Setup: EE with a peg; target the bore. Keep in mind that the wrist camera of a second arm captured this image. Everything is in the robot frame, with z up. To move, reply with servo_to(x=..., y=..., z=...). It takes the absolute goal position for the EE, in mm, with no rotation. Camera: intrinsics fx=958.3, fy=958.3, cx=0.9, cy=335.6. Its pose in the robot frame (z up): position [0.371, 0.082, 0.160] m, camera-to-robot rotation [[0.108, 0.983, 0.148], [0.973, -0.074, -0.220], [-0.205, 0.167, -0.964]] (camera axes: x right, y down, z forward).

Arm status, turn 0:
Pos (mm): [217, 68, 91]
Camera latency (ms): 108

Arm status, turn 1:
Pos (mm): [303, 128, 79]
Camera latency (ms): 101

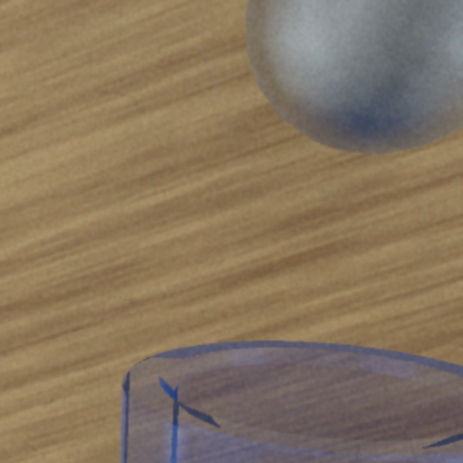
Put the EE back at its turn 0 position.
servo_to(x=217, y=68, z=91)
